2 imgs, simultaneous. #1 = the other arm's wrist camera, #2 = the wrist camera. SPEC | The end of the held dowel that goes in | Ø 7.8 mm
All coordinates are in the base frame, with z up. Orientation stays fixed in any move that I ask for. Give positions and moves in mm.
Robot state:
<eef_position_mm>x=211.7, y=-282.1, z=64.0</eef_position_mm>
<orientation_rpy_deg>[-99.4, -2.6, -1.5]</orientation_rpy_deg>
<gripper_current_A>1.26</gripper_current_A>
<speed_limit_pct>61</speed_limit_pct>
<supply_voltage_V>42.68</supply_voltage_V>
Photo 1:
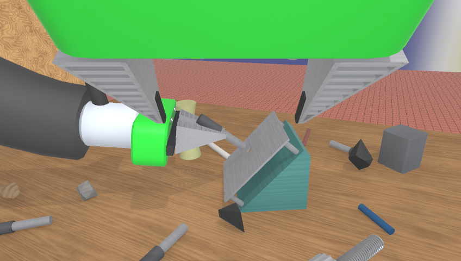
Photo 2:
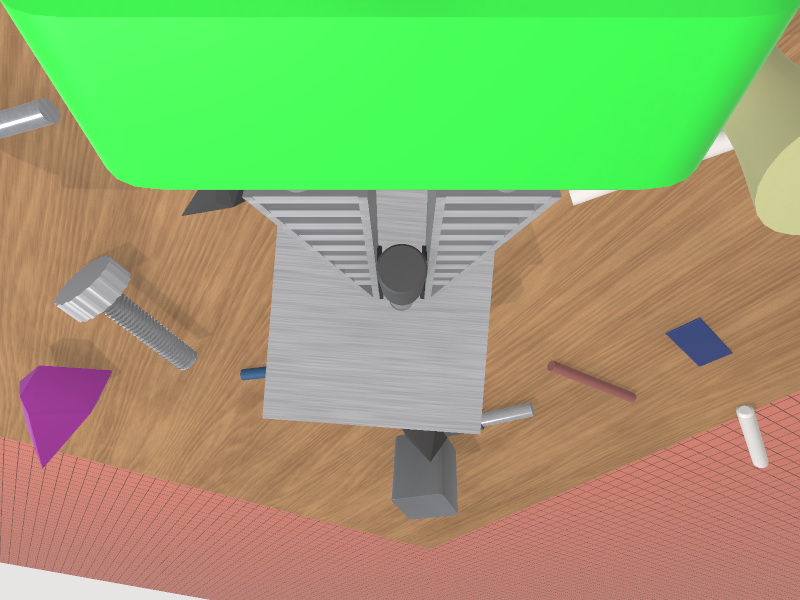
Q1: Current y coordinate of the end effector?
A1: -282.1 mm
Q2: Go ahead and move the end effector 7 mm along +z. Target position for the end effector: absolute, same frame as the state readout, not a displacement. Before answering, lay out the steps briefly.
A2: Now at x=211.7, y=-282.1, z=64.0
Move by x=0.0, y=0.0, z=7.0
x: 211.7 + 0.0 = 211.7
y: -282.1 + 0.0 = -282.1
z: 64.0 + 7.0 = 71.0
Final answer: x=211.7, y=-282.1, z=71.0
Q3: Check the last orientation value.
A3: [-99.4, -2.6, -1.5]
